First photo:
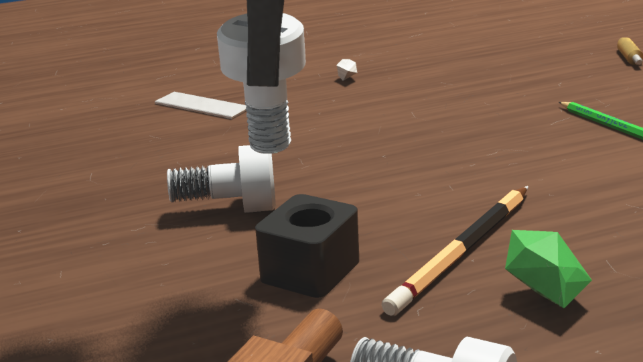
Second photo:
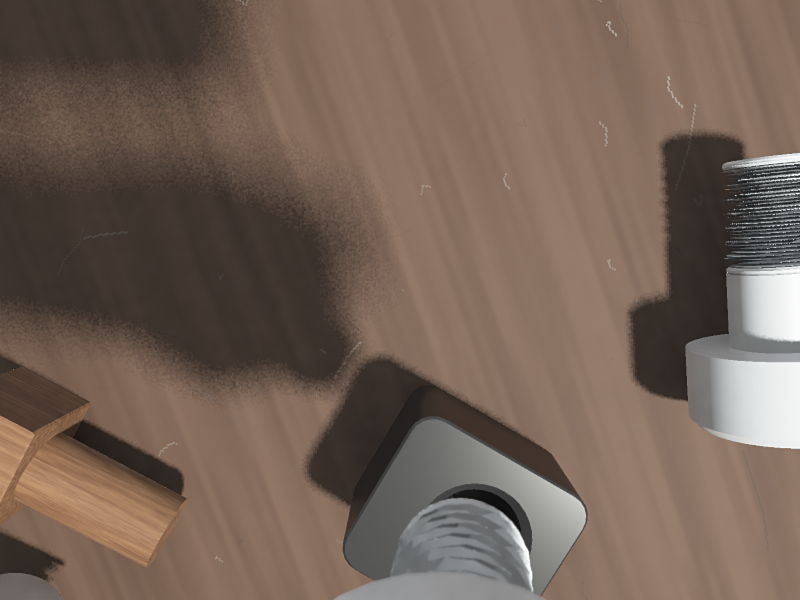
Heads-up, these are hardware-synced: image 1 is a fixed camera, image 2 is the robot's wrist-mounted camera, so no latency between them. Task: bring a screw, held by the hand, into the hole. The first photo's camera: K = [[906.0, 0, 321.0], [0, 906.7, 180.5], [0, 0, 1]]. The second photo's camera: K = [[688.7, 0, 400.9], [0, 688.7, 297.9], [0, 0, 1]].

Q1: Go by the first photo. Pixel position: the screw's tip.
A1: (270, 144)
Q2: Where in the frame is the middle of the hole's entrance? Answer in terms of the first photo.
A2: (309, 215)
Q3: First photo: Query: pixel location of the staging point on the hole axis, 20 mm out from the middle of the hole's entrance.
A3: (307, 178)
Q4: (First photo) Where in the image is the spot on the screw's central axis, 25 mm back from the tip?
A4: (266, 96)
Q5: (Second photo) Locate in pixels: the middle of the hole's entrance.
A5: (474, 539)
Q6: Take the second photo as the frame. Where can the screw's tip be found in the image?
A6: (462, 558)
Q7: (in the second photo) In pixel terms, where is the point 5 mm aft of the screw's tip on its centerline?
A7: (461, 575)
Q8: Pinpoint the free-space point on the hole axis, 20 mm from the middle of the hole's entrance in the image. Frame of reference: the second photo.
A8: (484, 587)
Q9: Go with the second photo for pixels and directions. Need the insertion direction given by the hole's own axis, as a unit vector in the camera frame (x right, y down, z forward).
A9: [0.01, -0.09, 1.00]
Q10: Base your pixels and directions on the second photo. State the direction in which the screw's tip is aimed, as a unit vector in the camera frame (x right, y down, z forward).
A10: [0.12, -0.10, 0.99]
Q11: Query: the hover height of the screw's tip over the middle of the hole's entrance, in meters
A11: 0.0418 m
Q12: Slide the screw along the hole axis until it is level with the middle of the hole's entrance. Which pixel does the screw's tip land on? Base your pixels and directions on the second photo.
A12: (446, 465)
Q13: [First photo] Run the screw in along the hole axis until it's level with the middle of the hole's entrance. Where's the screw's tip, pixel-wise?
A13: (276, 222)
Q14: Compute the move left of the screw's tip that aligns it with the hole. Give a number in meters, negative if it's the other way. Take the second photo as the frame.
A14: -0.0027
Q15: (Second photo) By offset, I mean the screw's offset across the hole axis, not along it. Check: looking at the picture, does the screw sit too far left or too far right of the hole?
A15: Too far left
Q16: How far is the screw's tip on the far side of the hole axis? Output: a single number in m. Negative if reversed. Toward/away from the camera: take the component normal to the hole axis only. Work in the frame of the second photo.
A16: -0.0171
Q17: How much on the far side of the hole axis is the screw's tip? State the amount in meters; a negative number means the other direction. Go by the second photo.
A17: -0.0171
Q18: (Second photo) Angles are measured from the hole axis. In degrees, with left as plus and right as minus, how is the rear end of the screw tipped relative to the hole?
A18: +6°
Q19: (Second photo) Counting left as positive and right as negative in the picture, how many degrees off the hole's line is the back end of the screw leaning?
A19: 6°
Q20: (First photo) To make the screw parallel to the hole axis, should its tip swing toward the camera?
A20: Yes
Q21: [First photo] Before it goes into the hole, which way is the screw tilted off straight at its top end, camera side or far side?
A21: Camera side
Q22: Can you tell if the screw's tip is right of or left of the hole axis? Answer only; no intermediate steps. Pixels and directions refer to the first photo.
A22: Left
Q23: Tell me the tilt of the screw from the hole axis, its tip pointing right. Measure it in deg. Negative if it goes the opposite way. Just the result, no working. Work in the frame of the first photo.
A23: 0
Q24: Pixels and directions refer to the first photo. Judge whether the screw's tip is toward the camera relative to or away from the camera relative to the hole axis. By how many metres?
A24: Toward, 0.0050 m
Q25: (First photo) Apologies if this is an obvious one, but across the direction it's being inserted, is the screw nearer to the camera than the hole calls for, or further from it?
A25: nearer
